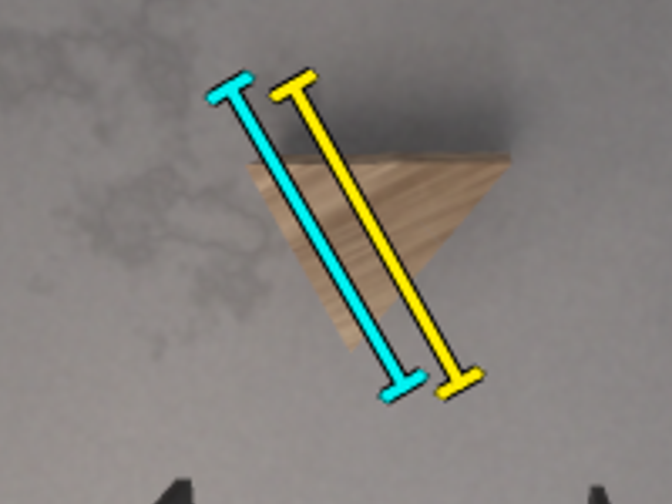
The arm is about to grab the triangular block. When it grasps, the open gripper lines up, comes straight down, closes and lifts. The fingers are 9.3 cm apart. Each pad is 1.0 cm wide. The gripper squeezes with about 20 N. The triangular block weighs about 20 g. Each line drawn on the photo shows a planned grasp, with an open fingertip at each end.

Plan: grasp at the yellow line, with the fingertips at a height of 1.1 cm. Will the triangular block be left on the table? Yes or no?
No
